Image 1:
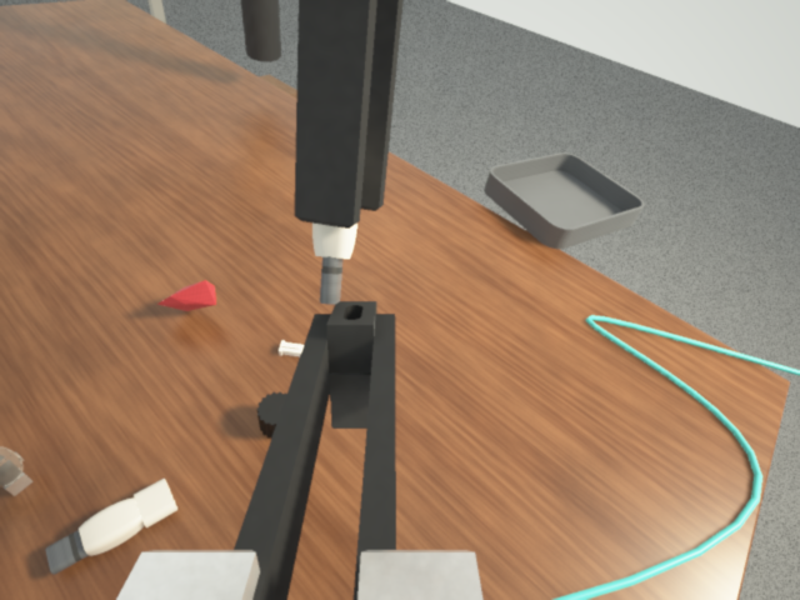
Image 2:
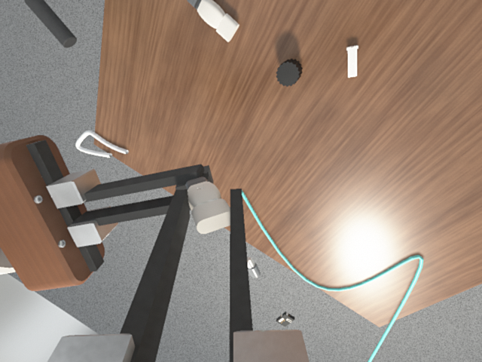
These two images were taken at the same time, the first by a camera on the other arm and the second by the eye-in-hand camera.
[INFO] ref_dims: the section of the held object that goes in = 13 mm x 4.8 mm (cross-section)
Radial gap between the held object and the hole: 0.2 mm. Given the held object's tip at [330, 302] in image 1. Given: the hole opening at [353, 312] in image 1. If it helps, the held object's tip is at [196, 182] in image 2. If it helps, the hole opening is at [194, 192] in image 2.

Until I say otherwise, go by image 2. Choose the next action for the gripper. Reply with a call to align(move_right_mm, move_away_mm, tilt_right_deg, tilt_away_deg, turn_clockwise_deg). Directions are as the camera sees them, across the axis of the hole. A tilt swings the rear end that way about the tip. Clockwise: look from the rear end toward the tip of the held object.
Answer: align(0.3, 7.9, -14, 1, -2)
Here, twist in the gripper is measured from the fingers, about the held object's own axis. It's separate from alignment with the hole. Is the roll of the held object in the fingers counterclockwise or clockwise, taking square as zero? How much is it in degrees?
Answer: 10° counterclockwise
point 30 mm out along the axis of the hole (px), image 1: [350, 208]
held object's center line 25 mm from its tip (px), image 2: [204, 198]
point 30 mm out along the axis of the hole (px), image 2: [190, 214]
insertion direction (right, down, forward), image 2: [-0.09, -0.33, 0.94]
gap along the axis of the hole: 2.1 mm
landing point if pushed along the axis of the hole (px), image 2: [196, 181]
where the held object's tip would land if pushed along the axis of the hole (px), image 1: [330, 308]
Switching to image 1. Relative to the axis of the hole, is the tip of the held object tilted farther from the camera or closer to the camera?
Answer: closer
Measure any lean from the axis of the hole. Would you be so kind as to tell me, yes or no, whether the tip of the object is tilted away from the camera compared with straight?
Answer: No
